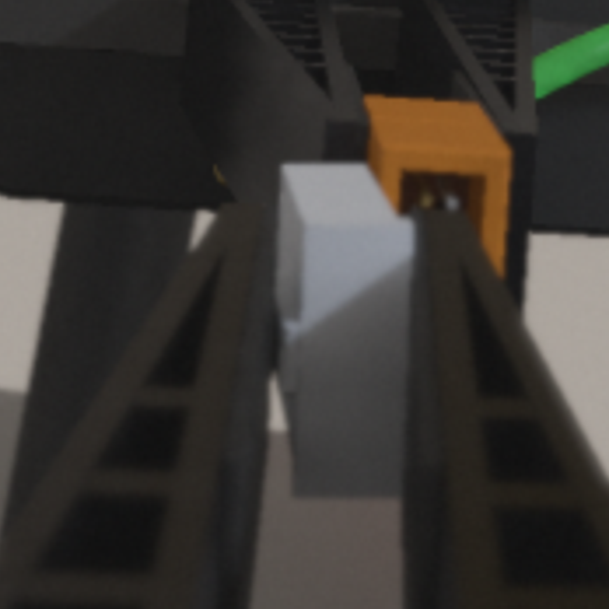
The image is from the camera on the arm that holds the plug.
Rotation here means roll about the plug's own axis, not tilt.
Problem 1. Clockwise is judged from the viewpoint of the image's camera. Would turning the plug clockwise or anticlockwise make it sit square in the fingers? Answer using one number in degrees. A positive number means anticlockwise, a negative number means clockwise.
0

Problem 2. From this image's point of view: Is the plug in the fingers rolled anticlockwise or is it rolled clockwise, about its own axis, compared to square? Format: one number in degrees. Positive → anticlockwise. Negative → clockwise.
0
